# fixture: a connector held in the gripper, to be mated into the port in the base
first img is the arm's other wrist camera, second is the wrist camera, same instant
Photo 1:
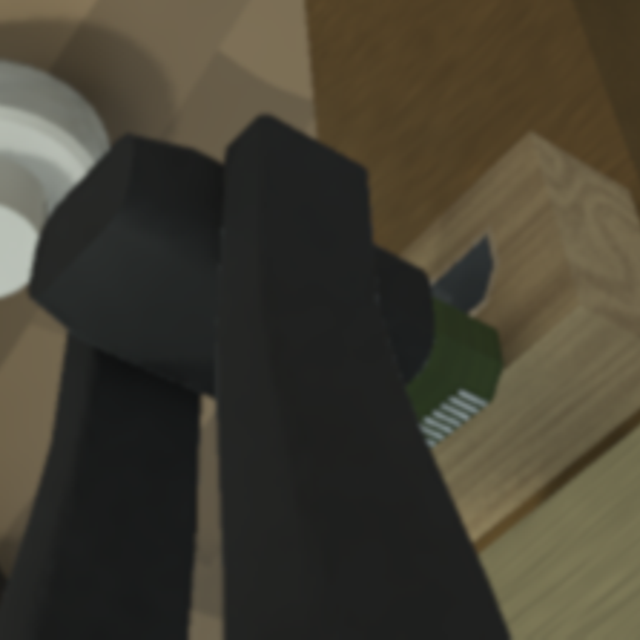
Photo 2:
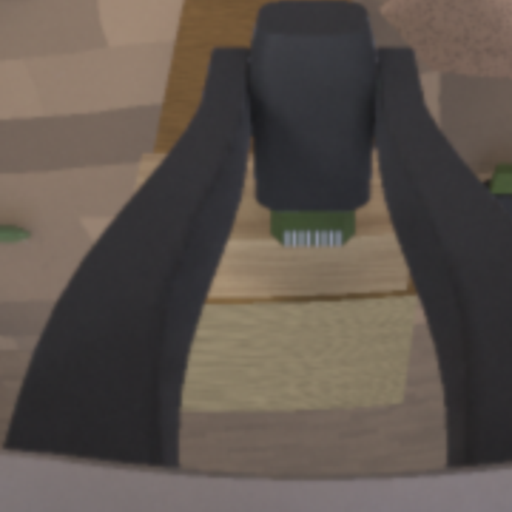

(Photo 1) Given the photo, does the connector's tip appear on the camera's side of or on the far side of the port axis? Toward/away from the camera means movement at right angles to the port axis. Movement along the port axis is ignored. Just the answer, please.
camera's side

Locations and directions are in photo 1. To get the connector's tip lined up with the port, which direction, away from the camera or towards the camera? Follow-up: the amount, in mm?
away, 9.5 mm

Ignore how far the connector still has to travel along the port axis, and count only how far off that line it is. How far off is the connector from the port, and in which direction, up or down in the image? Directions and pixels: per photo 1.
8.6 mm down

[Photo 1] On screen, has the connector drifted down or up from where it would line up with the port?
Down
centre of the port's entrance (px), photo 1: (446, 302)
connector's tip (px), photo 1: (455, 398)
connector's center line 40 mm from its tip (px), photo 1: (133, 241)
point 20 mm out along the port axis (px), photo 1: (305, 228)
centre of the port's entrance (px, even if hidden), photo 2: (313, 190)
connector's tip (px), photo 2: (312, 233)
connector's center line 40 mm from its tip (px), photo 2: (312, 49)
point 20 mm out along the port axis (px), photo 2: (313, 108)
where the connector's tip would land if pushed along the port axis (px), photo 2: (312, 235)
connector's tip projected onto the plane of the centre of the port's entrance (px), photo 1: (458, 400)
